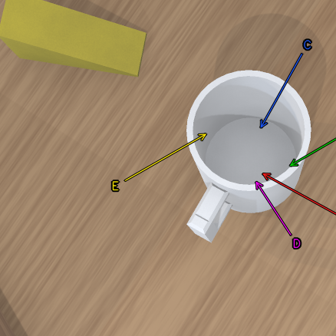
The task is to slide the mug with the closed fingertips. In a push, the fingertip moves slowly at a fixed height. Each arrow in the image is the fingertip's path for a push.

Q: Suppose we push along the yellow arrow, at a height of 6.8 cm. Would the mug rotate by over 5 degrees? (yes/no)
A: yes
